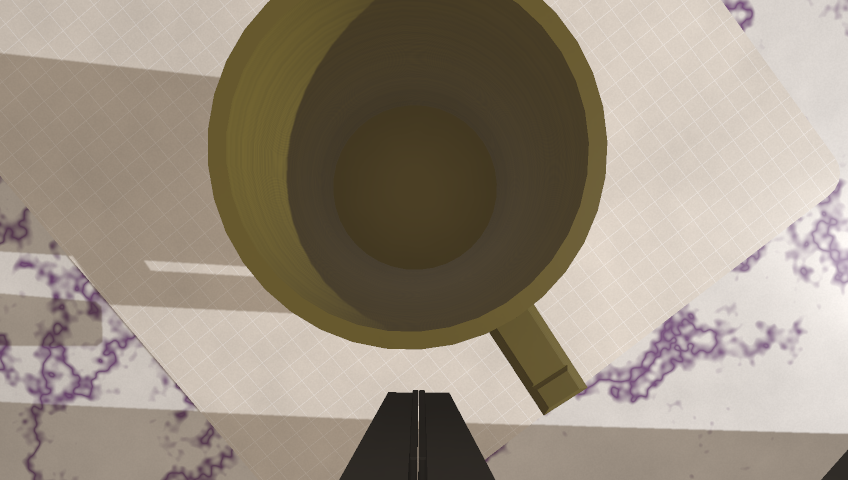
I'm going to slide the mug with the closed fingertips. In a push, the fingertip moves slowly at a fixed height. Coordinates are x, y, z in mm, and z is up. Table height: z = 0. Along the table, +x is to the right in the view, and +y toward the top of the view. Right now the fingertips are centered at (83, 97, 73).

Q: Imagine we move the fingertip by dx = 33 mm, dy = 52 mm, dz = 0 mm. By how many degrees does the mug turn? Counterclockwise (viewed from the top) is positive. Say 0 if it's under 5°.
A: 37

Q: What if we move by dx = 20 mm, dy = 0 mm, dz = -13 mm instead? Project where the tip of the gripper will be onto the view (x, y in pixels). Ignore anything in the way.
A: (489, 400)

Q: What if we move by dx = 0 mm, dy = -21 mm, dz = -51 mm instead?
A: (419, 409)

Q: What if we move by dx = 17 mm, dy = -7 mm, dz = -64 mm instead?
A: (459, 361)
